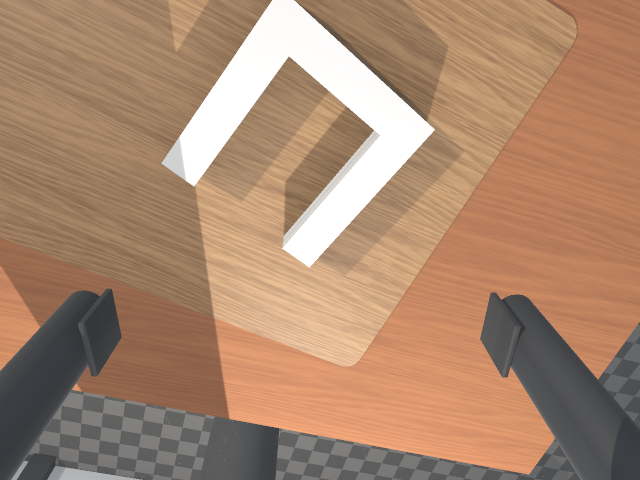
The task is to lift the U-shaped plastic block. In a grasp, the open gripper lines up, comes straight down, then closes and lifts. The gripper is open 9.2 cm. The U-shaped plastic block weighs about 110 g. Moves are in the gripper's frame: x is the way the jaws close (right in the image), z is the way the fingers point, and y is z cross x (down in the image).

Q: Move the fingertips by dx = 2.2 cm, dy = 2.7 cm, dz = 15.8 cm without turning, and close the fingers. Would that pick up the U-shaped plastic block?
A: Yes

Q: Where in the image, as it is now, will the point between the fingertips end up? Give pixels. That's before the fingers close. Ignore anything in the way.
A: (340, 201)
